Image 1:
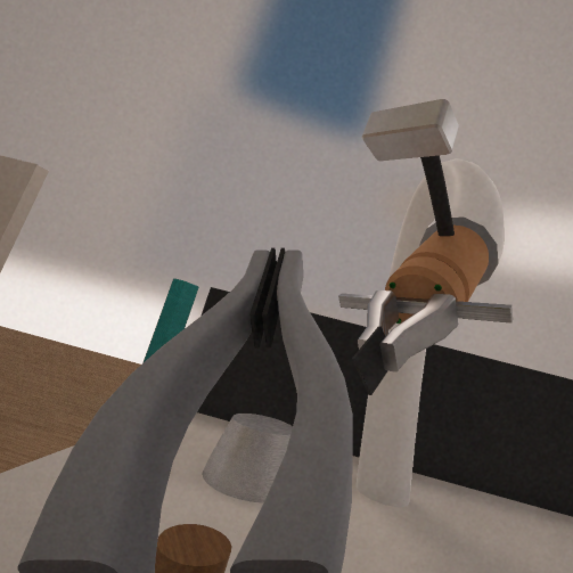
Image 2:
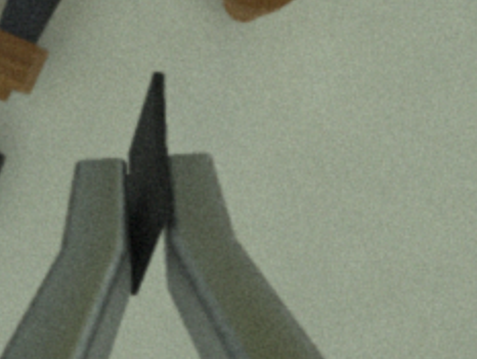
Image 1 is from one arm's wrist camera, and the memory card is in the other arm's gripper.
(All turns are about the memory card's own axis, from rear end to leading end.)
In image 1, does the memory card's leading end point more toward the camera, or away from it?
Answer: toward
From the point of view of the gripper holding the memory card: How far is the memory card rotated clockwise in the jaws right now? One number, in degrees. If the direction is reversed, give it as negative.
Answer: 13
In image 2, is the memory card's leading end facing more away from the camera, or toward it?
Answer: away
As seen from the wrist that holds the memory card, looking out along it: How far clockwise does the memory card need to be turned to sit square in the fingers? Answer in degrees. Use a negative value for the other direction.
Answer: -13
